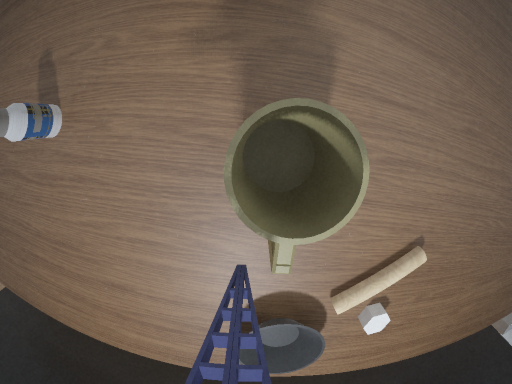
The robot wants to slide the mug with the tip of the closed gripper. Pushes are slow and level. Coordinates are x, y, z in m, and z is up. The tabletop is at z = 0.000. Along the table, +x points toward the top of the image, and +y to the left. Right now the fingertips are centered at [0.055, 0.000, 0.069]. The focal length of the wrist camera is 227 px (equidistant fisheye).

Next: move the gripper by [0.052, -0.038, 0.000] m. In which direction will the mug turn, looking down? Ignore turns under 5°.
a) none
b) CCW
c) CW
b
